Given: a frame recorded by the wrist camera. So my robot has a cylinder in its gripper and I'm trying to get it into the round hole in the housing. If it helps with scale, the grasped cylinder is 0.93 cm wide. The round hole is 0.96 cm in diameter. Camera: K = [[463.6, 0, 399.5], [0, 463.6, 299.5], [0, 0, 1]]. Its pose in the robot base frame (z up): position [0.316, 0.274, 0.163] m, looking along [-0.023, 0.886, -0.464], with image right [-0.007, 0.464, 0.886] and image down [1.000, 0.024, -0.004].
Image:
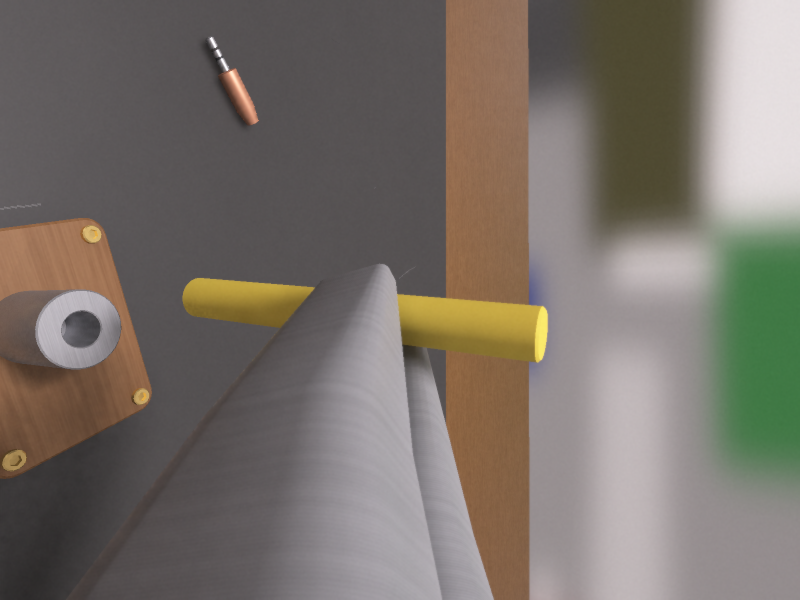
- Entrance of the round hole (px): (82, 329)
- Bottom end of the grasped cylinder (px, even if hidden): (197, 297)
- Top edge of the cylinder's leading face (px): (199, 279)
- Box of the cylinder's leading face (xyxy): [182, 279, 211, 314]
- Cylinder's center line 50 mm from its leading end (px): (380, 317)
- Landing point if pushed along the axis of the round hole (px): (105, 298)
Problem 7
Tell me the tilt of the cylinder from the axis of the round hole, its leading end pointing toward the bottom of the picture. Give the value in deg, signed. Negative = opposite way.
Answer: -5
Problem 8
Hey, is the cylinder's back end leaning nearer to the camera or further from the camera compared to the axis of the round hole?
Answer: Further
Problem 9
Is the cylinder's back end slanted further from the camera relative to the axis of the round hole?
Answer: Yes
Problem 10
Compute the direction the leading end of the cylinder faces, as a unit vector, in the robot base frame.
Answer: [-0.08, -0.03, -1.00]
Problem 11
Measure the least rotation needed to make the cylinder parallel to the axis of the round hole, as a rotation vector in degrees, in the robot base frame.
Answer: [2, -5, 0]
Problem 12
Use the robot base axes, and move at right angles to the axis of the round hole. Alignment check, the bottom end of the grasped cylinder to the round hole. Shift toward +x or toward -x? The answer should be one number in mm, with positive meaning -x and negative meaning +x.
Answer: -8
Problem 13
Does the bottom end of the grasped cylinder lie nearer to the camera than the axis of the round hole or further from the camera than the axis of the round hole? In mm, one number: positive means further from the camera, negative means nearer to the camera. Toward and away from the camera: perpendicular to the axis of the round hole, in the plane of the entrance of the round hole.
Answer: 6
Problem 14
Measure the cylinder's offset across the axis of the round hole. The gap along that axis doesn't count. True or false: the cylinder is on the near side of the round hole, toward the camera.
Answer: False
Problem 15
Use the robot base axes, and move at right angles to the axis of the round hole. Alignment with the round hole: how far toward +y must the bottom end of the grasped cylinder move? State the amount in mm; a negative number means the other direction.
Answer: -6
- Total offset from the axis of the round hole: 10 mm
